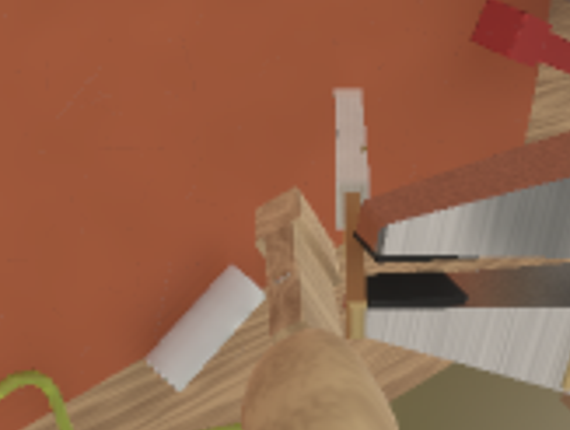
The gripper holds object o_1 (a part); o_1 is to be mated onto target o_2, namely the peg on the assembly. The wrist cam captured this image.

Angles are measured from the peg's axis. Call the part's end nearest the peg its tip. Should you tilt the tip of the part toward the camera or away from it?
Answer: toward
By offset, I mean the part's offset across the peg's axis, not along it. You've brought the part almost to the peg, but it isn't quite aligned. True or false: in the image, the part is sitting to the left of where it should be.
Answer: True
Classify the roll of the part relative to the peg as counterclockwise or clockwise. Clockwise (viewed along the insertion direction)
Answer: counterclockwise
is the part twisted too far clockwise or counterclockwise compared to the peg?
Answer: counterclockwise
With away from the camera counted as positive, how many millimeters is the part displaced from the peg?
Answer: -24.7 mm
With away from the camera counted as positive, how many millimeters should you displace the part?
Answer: 24.7 mm
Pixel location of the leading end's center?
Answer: (294, 228)
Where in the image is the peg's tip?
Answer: (356, 323)
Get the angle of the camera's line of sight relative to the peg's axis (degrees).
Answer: 33 degrees
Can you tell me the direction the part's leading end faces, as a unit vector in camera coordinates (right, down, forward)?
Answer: [-0.07, -0.53, 0.84]
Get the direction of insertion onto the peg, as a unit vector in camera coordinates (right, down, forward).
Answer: [0.03, -0.60, 0.80]
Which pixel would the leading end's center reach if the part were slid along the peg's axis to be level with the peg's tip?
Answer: (296, 208)
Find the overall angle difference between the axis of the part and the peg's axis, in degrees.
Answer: 7 degrees
